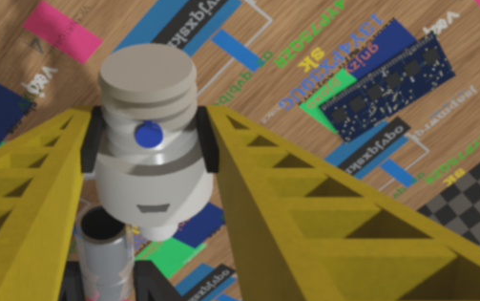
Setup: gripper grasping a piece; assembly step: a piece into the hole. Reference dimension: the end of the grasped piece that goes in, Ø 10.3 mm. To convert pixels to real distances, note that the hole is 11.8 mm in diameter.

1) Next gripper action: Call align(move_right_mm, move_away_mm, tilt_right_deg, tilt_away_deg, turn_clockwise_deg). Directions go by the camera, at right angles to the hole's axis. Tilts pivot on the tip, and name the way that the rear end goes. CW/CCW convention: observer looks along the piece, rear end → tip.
align(-13.9, 5.6, 2, -2, 0)

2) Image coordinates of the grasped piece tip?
[157, 227]

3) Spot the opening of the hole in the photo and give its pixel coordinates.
[103, 222]

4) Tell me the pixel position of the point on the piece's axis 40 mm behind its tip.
[148, 96]

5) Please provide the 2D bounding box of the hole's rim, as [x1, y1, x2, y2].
[80, 205, 125, 240]

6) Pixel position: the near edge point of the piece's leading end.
[159, 241]

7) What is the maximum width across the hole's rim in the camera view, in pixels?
45 px

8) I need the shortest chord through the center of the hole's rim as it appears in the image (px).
34 px

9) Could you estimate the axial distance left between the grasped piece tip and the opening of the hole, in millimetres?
3 mm

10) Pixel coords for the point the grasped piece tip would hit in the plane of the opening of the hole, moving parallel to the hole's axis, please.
[158, 234]

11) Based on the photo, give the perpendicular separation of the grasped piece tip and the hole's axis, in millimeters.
15 mm
